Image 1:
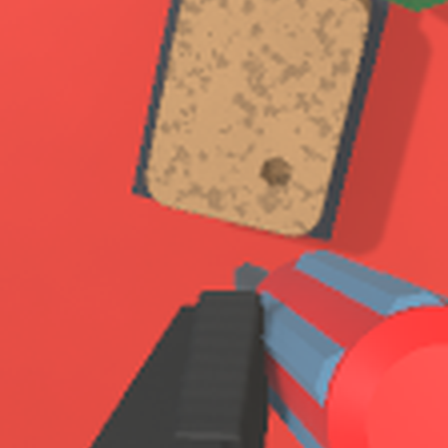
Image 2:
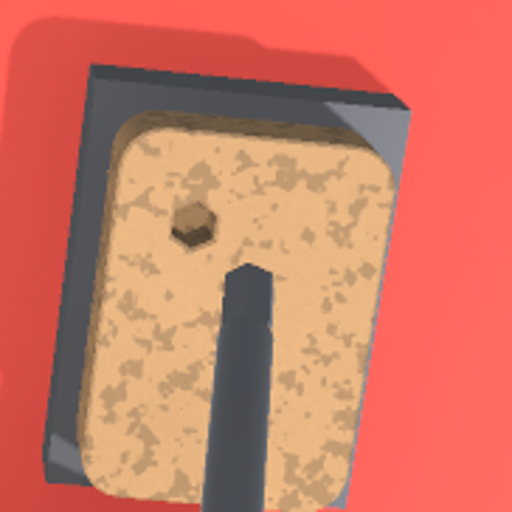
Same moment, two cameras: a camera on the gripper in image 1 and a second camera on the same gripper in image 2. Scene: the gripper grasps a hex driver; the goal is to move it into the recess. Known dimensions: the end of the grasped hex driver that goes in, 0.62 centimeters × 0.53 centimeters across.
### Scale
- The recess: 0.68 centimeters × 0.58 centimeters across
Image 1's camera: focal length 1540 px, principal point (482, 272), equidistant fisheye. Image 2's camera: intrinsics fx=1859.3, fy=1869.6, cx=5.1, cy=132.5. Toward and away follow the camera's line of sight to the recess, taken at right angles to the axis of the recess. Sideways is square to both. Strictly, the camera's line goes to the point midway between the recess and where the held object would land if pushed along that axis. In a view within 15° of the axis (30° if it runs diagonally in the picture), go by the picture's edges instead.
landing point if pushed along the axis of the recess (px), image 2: (200, 184)
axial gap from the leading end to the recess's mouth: 0.0406 m
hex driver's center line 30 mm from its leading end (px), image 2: (235, 467)
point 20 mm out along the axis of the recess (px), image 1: (265, 208)
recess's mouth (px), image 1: (275, 173)
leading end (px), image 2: (249, 281)
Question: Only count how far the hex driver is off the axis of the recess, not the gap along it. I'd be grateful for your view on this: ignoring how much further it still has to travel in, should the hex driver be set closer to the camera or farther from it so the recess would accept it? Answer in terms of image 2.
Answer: farther
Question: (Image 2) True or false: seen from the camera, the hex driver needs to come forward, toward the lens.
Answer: False
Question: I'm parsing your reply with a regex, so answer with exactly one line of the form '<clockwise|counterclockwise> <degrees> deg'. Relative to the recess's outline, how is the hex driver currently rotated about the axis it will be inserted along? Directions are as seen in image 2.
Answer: counterclockwise 13 deg
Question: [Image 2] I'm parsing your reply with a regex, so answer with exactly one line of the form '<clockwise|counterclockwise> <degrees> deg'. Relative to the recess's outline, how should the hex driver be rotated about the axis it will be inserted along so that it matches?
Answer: clockwise 13 deg
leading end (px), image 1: (247, 278)
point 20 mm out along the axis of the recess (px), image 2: (216, 272)
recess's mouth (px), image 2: (194, 226)
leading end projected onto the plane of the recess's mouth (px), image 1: (269, 198)
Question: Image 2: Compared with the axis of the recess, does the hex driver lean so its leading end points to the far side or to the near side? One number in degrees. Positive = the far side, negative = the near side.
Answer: -14
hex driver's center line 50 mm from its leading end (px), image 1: (285, 305)
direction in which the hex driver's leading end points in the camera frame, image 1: [-0.26, -0.08, 0.96]
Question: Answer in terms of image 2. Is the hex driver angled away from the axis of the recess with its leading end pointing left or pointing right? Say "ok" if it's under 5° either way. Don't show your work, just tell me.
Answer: right
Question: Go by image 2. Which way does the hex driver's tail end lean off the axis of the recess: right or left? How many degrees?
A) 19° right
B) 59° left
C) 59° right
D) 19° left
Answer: D
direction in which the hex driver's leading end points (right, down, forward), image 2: [0.16, -0.56, 0.81]
